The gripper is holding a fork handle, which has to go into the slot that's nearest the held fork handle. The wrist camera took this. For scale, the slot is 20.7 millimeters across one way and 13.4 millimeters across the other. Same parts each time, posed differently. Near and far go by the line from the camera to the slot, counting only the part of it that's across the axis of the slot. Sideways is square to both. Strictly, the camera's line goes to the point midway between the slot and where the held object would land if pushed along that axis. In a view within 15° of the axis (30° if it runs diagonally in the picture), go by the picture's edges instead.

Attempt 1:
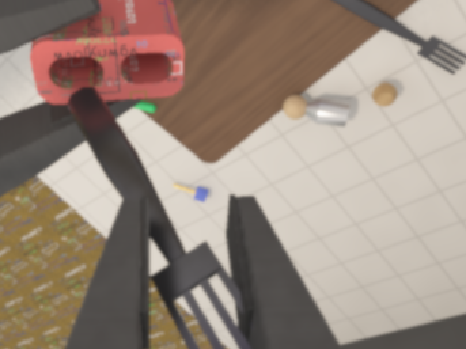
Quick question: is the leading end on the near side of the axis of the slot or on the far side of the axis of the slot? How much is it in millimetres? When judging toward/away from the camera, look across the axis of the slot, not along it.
8.2 mm to the far side
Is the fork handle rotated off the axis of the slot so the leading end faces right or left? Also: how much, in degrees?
17.4 degrees left

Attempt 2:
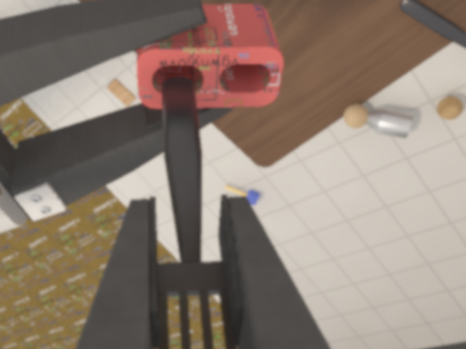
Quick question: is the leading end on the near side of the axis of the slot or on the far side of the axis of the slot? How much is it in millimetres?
0.0 mm
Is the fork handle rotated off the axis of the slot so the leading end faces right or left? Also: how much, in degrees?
0.0 degrees

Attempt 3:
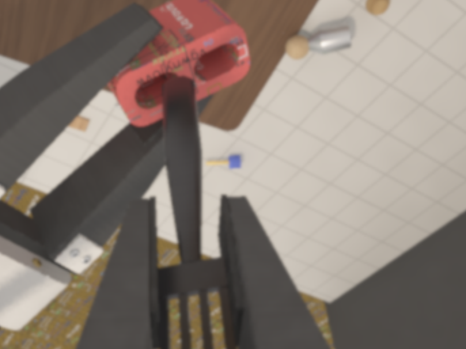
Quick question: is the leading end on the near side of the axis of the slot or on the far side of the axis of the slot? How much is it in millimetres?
2.2 mm to the near side
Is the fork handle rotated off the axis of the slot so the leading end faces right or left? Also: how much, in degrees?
17.6 degrees right
